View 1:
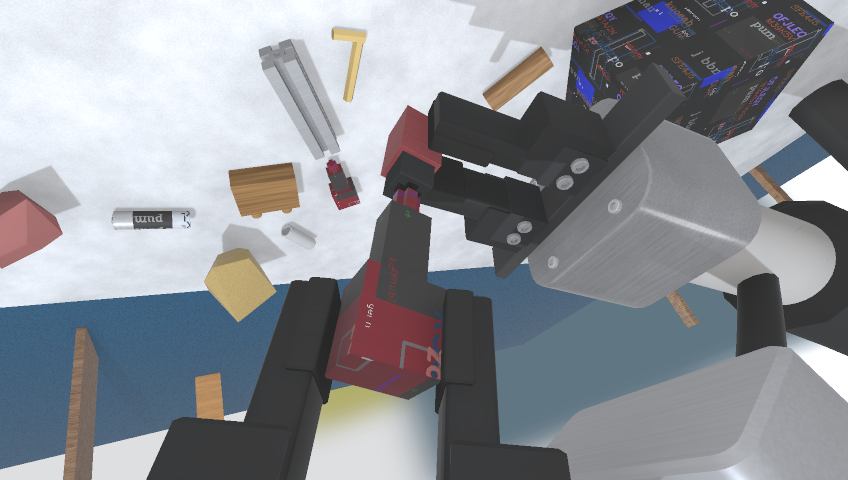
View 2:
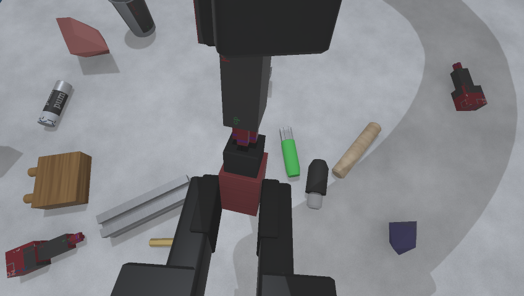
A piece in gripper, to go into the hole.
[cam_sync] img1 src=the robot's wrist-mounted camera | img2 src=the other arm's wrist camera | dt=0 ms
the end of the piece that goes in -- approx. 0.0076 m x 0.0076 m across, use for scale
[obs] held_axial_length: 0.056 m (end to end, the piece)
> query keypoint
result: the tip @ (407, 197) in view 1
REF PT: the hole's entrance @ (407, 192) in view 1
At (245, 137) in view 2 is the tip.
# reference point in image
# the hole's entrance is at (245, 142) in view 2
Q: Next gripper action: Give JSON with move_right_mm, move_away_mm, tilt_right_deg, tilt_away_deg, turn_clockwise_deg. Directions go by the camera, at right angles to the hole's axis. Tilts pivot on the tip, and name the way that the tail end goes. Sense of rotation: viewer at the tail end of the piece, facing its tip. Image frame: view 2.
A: {"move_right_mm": 0.0, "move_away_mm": 0.0, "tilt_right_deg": 0, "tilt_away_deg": 0, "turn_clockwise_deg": 0}
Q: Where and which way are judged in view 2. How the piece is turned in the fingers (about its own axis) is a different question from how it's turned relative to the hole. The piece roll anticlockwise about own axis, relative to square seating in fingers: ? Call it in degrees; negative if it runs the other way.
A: -27.0
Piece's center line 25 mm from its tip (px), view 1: (398, 262)
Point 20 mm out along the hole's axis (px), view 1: (401, 241)
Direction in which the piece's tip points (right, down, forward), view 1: [0.07, -0.76, 0.65]
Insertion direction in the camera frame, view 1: [0.06, -0.76, 0.65]
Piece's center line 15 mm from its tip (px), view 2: (246, 98)
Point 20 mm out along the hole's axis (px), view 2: (246, 90)
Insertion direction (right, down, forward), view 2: [-0.07, 0.70, 0.71]
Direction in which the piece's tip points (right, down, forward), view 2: [-0.07, 0.70, 0.71]
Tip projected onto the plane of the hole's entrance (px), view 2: (245, 142)
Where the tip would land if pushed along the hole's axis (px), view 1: (407, 192)
